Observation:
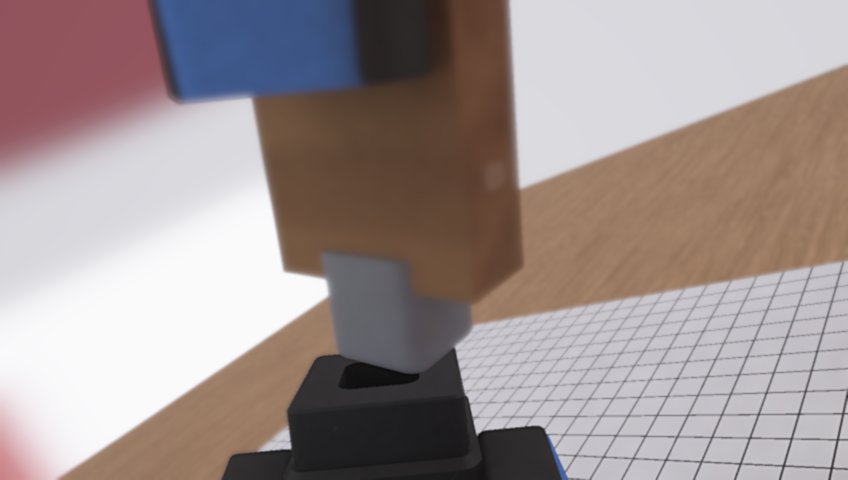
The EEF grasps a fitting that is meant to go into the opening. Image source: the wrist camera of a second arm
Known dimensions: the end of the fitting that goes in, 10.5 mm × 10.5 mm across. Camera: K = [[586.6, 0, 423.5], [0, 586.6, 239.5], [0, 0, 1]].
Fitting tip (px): [405, 341]
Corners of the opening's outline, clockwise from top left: [346, 363], [419, 356], [419, 382], [335, 390]
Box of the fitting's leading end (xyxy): [333, 313, 475, 375]
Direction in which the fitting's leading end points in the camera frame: [0.10, 0.95, 0.28]
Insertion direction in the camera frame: [0.09, 0.99, 0.12]

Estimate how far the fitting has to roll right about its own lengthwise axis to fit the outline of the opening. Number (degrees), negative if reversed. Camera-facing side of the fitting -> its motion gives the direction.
36

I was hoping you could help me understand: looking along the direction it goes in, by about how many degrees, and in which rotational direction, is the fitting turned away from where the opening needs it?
36° clockwise

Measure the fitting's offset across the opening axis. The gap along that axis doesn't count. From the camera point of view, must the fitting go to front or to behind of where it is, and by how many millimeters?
To behind, 31.3 mm

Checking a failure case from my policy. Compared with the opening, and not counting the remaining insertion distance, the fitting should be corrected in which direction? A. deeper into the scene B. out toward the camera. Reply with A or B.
A

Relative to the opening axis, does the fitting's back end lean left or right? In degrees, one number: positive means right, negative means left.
-1

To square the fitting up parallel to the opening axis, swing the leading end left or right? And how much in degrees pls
1° left

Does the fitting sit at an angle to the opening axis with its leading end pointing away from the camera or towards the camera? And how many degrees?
10° away

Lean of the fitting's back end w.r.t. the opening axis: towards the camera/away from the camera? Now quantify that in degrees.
10° towards
